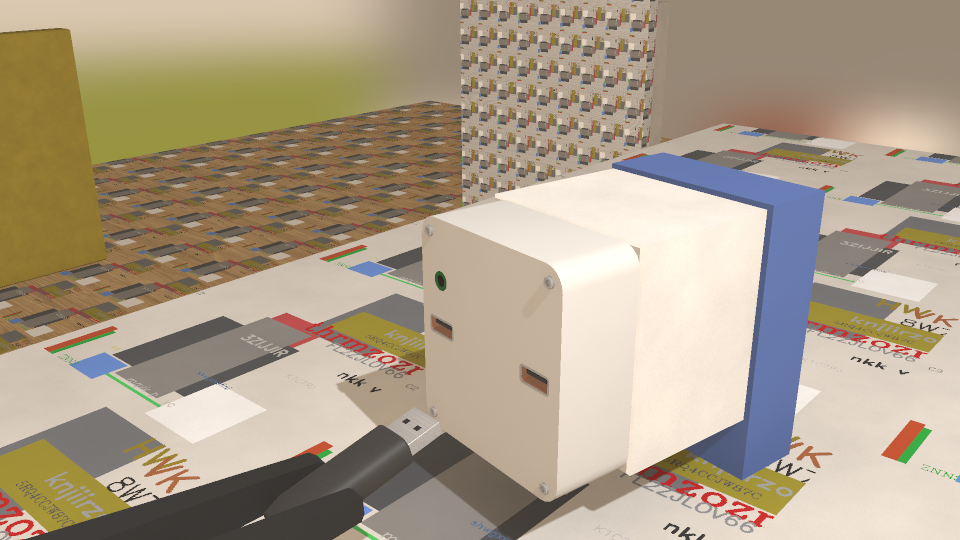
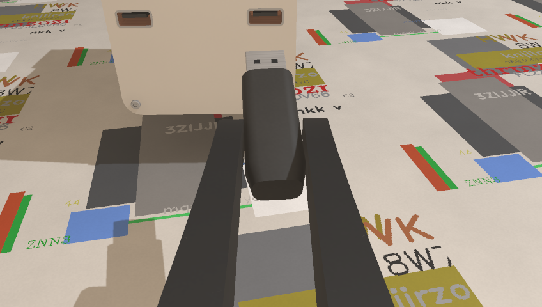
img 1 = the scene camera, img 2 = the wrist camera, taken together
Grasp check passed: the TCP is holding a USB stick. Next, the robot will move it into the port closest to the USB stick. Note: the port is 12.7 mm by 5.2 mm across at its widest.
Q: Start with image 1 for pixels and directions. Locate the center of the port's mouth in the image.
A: [534, 379]
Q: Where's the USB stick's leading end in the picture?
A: [428, 419]
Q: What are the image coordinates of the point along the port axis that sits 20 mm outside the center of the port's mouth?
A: [484, 398]
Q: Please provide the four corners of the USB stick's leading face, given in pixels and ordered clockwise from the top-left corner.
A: [414, 406], [439, 421], [443, 433], [417, 417]
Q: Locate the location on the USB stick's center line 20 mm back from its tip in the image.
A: [374, 459]
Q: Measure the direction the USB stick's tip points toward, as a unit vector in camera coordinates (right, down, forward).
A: [0.73, -0.47, 0.50]
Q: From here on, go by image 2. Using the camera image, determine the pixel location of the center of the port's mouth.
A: [265, 17]
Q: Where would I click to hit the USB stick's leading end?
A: [264, 56]
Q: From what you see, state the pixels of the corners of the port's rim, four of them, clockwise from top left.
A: [248, 10], [281, 10], [281, 23], [249, 24]
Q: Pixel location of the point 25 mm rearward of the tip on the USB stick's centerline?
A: [269, 110]
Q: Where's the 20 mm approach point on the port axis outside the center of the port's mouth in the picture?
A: [264, 34]
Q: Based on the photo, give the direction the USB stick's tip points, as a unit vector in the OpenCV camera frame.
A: [-0.07, -0.75, 0.66]
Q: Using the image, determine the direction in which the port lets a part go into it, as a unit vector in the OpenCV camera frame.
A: [0.00, -0.55, 0.83]
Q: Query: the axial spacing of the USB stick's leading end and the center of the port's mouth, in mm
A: 41
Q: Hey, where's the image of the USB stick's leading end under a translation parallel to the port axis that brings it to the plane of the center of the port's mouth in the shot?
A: [265, 17]
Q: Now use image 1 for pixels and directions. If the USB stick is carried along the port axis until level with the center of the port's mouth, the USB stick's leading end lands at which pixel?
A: [534, 379]
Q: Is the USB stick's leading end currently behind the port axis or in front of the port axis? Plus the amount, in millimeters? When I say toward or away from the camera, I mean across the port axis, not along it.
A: 0 mm
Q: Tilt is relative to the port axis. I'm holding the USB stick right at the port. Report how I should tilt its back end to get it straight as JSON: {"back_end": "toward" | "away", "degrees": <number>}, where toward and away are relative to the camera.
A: {"back_end": "toward", "degrees": 6}
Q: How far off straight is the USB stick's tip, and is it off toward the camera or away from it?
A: 6°, toward the camera
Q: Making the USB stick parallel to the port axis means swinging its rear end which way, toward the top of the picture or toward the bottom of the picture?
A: Up
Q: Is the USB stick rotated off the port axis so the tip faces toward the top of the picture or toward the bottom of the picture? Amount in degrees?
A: 14° up
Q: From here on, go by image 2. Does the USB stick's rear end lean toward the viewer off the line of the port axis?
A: No
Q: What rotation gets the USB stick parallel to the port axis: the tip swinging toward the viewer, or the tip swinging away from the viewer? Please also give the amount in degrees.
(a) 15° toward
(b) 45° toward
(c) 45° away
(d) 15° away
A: d
